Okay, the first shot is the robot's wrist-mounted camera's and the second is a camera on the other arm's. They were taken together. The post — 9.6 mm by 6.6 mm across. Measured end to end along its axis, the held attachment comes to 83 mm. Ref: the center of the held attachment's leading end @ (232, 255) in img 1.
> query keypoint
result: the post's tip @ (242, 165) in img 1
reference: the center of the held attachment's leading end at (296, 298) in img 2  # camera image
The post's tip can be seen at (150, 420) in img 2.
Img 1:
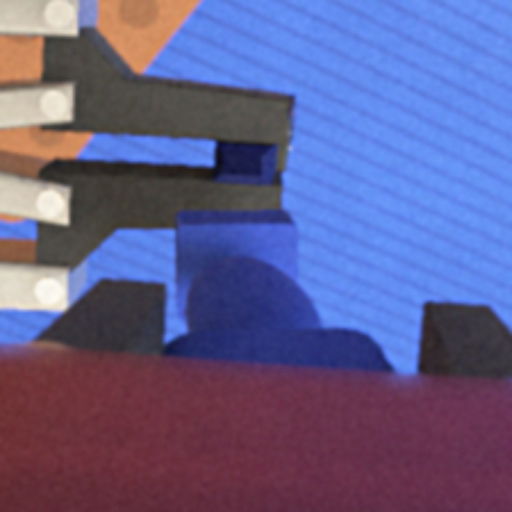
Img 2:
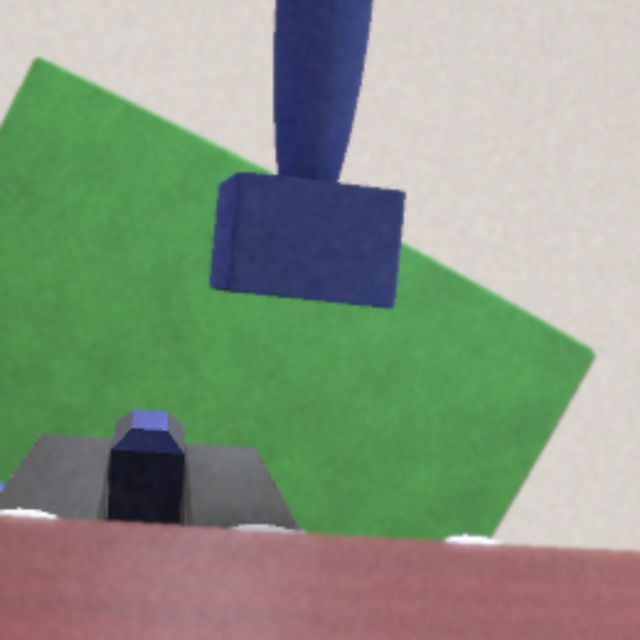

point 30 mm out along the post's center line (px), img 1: (228, 194)
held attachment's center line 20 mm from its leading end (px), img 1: (243, 291)
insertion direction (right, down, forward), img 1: [0.02, -0.20, 0.98]
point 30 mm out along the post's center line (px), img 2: (171, 92)
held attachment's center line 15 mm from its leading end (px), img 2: (311, 134)
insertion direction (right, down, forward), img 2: [-0.06, 0.96, 0.28]
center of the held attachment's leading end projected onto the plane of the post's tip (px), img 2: (284, 428)
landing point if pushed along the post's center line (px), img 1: (237, 240)
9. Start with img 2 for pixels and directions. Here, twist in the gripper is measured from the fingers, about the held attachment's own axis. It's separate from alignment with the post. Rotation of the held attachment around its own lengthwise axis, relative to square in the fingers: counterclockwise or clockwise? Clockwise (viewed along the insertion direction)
counterclockwise
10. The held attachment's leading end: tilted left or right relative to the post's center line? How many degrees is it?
1 deg left
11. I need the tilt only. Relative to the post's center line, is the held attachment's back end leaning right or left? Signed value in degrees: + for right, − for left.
1
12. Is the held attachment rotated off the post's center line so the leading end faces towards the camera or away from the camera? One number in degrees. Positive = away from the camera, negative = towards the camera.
-9
